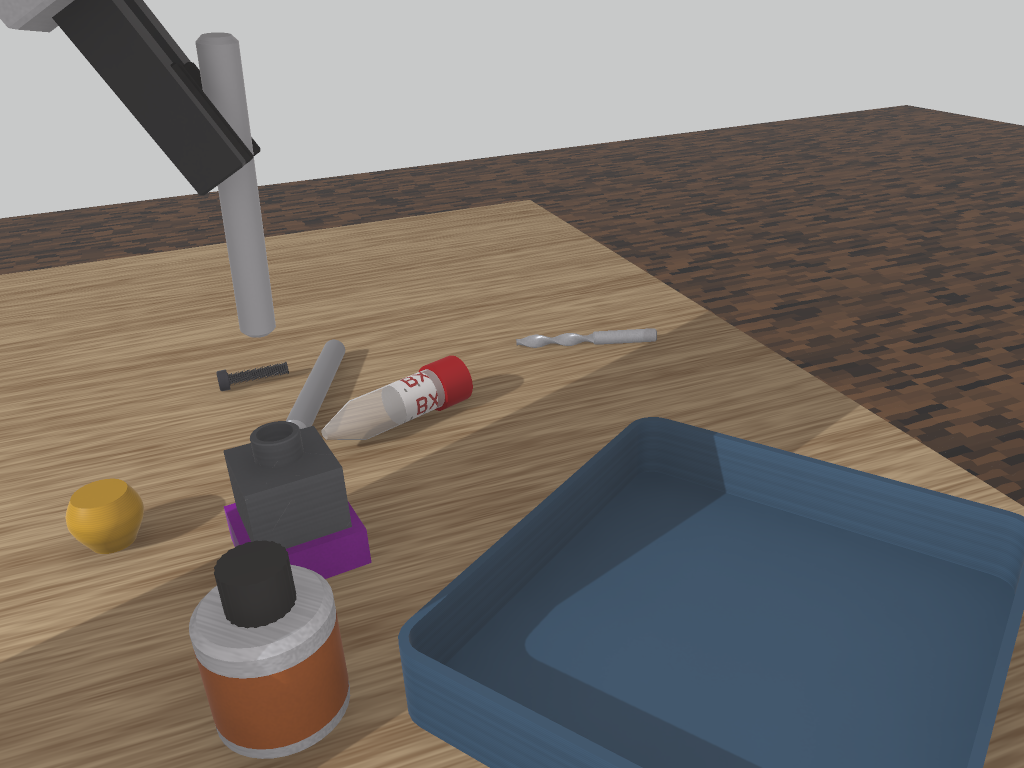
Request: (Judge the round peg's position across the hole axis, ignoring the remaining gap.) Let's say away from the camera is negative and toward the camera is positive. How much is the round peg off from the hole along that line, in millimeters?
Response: -4 mm
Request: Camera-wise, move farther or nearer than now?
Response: Nearer
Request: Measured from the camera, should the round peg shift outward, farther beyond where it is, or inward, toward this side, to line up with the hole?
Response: Inward
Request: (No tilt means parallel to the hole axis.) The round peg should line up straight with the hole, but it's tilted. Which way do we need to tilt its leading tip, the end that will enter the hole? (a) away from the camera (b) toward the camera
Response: b
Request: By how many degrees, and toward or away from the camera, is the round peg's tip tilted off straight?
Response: 6 degrees, away from the camera.
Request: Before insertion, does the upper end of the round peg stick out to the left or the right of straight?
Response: right
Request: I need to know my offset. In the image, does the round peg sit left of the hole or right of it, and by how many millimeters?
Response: Right of it, 1 mm
